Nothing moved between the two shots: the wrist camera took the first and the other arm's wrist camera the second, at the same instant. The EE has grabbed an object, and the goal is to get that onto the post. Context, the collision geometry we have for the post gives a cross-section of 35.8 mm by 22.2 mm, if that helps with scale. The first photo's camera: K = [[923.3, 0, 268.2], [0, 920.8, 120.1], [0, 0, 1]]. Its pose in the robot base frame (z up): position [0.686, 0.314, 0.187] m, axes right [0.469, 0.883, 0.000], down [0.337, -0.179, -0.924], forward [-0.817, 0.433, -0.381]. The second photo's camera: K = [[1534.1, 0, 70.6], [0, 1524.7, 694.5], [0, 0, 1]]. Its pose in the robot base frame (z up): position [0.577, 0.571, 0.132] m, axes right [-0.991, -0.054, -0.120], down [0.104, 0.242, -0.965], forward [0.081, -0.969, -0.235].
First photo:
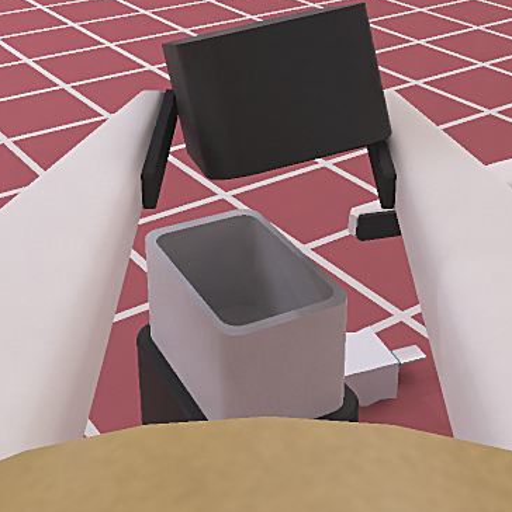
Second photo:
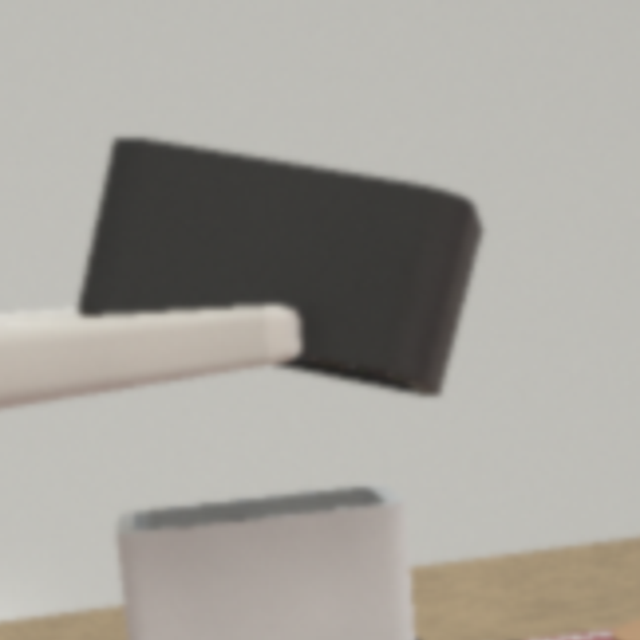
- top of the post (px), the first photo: [240, 264]
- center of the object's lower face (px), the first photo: [280, 144]
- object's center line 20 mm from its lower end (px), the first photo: [254, 25]
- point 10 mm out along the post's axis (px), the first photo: [239, 211]
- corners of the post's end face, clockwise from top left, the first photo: [139, 233], [251, 205], [355, 300], [226, 340]
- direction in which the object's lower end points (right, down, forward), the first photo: [0.22, 0.97, 0.12]
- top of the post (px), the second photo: [255, 508]
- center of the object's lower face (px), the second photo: [260, 356]
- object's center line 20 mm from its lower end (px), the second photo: [300, 188]
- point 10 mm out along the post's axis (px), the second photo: [247, 430]
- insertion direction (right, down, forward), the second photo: [0.12, 0.96, 0.23]
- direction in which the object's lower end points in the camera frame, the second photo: [-0.21, 0.96, 0.18]
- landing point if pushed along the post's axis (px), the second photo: [275, 514]
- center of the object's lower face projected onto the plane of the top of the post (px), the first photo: [280, 247]

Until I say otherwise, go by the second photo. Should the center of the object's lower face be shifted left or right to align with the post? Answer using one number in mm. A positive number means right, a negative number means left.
-2.4

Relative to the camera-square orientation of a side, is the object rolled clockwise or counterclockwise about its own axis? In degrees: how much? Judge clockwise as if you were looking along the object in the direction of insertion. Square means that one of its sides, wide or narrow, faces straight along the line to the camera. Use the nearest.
clockwise, 12 degrees

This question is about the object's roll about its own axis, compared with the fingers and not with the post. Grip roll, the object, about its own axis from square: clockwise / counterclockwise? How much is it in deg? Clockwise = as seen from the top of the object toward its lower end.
counterclockwise, 11 degrees

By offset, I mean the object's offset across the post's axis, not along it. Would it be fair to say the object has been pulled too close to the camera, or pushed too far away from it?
pulled

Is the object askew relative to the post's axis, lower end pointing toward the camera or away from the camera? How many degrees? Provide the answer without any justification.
toward, 5 degrees

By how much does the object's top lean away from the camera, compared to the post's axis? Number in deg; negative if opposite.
+5

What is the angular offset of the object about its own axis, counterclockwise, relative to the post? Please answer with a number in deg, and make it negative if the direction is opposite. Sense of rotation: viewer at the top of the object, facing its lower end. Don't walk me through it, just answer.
-16

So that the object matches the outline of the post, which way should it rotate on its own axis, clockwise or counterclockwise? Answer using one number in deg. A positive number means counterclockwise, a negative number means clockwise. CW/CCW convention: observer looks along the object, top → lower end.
+16

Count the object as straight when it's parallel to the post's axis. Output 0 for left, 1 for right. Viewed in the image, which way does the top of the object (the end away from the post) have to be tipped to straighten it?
0

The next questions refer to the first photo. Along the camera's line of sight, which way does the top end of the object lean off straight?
Away from the camera

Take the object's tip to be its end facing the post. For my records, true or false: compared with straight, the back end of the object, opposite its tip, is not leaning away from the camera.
False
